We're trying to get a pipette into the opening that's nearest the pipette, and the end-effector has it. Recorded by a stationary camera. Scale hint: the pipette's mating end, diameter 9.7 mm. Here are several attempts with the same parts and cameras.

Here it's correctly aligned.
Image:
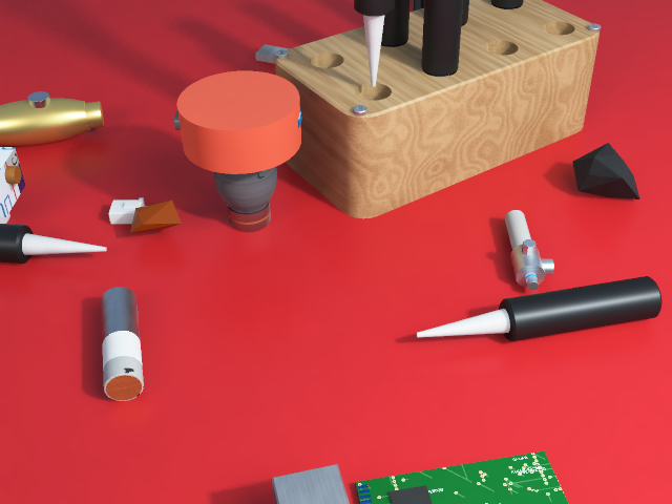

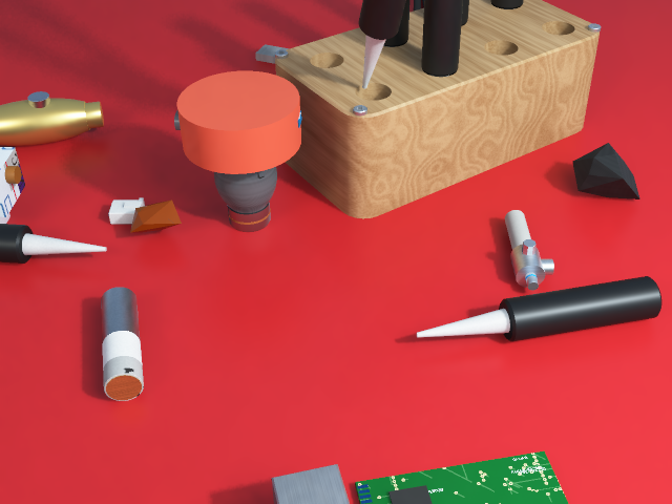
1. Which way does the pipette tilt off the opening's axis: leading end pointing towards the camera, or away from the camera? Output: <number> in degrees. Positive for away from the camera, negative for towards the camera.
18
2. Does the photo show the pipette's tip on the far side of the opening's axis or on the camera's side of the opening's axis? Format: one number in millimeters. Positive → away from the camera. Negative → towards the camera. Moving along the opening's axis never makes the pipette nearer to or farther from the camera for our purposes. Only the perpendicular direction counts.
1.9
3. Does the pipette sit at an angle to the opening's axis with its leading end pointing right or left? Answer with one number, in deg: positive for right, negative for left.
-9
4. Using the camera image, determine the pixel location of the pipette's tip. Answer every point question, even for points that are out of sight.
(364, 87)

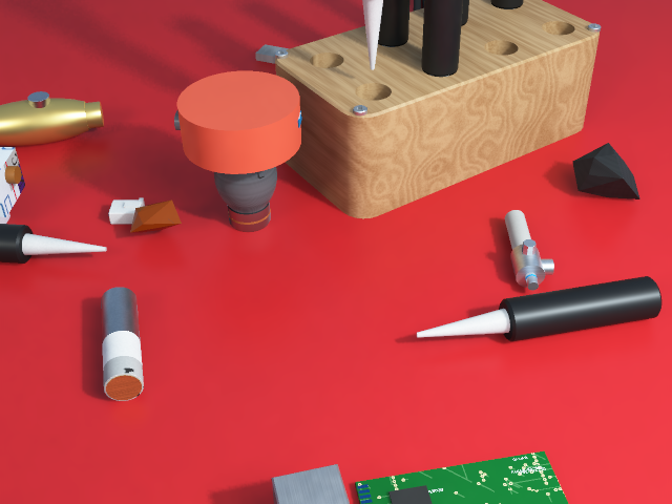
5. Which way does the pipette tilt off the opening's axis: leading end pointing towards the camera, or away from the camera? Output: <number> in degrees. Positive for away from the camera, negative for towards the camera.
0
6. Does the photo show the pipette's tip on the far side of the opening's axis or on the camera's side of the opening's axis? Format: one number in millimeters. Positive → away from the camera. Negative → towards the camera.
4.7
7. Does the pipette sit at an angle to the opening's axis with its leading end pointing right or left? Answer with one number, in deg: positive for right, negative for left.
0
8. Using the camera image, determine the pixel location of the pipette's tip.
(372, 68)

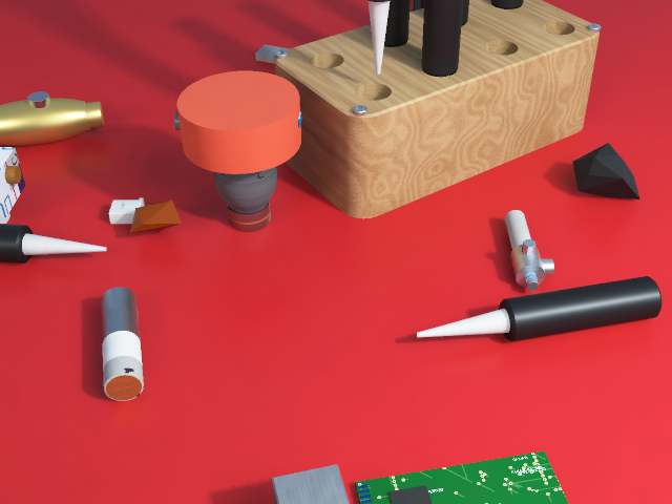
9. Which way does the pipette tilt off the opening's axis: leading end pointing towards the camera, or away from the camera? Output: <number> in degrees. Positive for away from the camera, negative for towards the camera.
0
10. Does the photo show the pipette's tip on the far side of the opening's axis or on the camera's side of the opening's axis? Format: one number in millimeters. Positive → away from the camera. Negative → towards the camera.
0.5
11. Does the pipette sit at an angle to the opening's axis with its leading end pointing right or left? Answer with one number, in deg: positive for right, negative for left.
0
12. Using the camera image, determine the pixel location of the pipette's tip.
(378, 73)

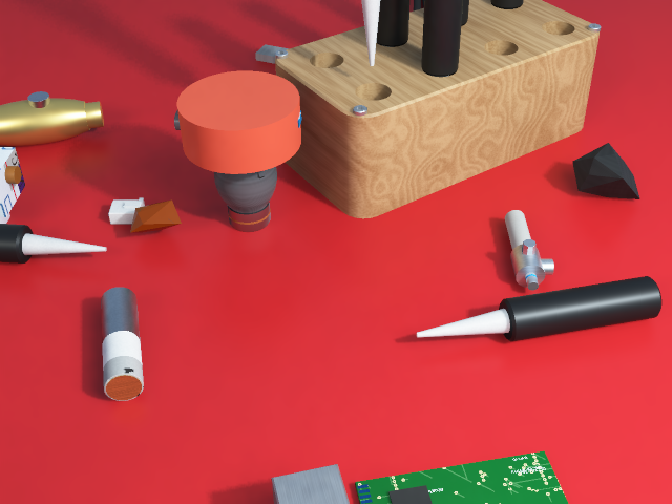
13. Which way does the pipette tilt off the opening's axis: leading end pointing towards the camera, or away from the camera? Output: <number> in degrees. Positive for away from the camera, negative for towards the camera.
-9
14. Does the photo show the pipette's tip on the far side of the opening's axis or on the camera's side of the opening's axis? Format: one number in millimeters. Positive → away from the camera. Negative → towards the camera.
5.1
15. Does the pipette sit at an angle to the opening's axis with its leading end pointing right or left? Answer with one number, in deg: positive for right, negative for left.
1
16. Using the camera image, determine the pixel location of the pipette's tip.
(371, 65)

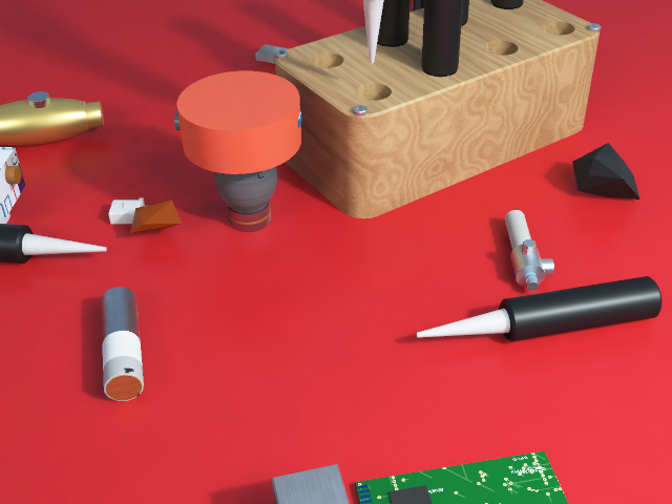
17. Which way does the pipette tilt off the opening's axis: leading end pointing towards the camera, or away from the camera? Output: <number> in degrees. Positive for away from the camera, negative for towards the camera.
8
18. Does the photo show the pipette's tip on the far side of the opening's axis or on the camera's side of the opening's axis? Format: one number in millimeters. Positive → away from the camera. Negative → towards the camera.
-2.3
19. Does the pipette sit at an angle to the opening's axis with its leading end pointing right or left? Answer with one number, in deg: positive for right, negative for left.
-1
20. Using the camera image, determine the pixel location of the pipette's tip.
(371, 62)

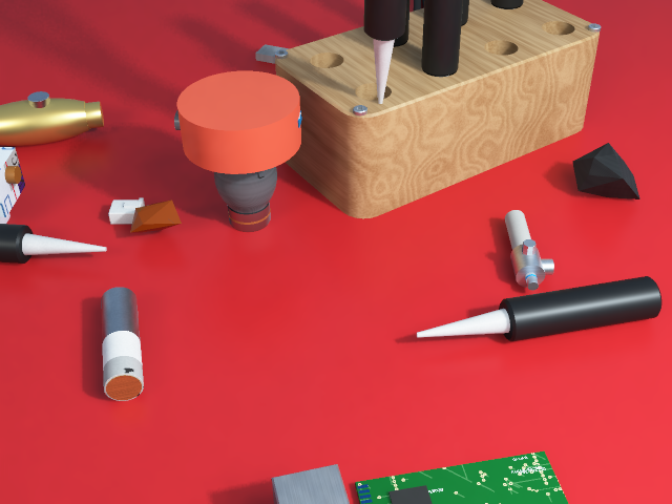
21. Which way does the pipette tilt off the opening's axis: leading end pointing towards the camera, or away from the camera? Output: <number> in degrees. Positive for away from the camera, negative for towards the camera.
7
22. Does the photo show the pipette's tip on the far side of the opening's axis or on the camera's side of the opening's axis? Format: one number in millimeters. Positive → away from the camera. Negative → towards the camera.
-10.6
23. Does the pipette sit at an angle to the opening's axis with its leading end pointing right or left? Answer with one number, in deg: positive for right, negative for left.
-2
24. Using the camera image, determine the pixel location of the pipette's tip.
(380, 102)

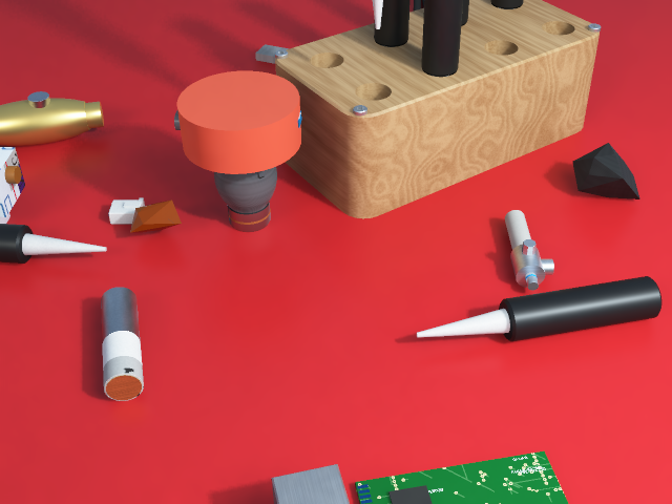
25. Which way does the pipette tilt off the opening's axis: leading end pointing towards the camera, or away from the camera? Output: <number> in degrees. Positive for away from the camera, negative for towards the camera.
-6
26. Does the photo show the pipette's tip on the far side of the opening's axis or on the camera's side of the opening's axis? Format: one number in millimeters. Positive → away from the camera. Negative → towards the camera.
1.0
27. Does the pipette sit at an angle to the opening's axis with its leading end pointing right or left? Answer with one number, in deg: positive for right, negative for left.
1
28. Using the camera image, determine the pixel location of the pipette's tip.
(377, 28)
